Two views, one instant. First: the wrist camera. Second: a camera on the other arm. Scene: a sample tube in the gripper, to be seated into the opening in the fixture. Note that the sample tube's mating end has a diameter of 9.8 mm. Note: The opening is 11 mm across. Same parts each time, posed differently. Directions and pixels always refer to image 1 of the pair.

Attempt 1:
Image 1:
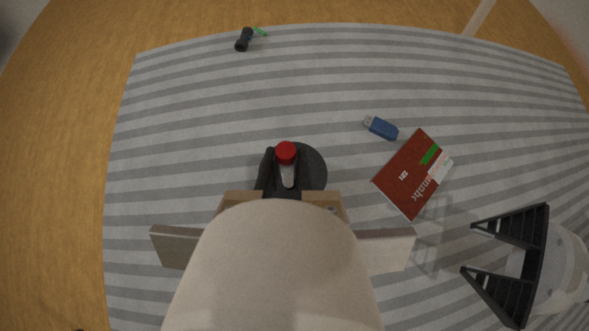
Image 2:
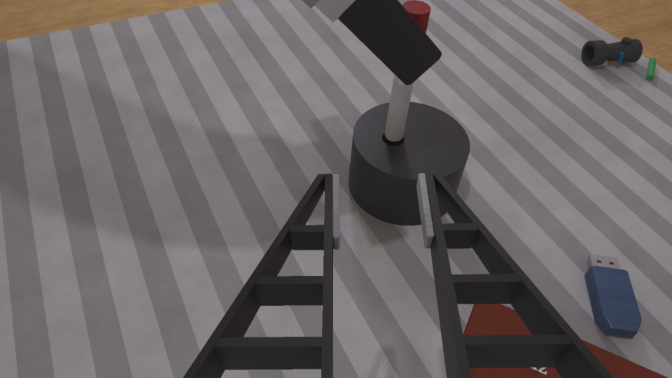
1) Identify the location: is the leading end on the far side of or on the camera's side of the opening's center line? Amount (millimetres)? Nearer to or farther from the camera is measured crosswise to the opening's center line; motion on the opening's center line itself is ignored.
far side, 1.1 mm

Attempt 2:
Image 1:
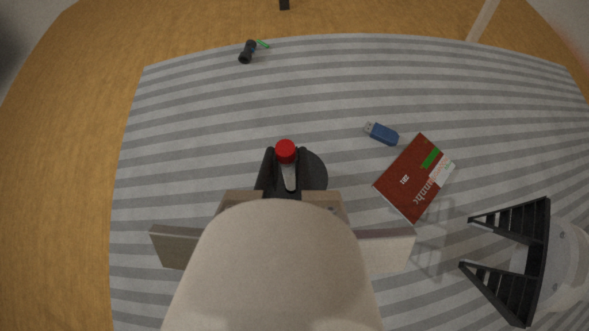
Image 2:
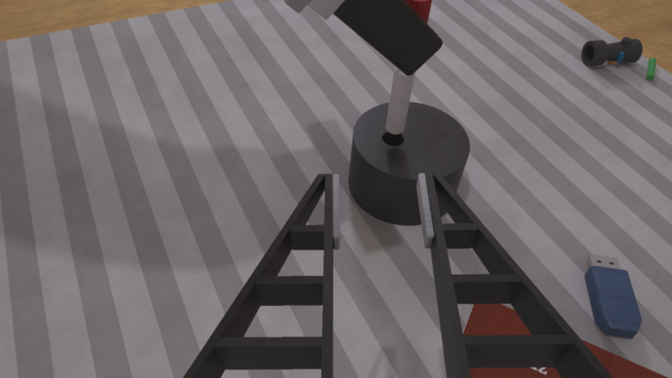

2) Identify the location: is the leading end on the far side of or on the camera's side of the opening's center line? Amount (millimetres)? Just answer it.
camera's side, 0.1 mm

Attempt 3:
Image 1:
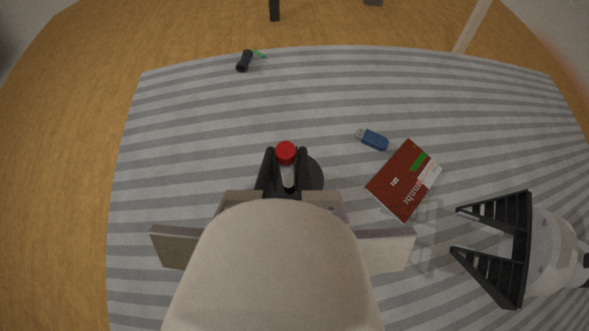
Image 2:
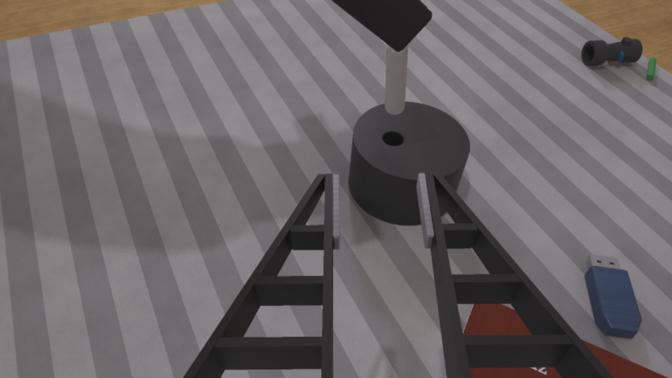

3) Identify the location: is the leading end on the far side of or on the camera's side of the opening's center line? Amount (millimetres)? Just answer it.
camera's side, 1.4 mm
